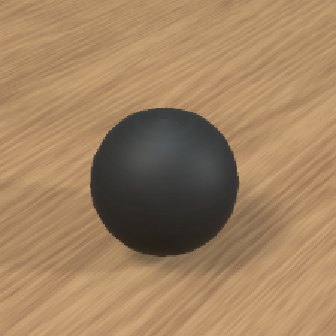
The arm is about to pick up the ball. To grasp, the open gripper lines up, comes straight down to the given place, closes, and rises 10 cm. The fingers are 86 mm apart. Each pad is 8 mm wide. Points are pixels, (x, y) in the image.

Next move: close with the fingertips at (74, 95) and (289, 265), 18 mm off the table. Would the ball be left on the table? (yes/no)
no
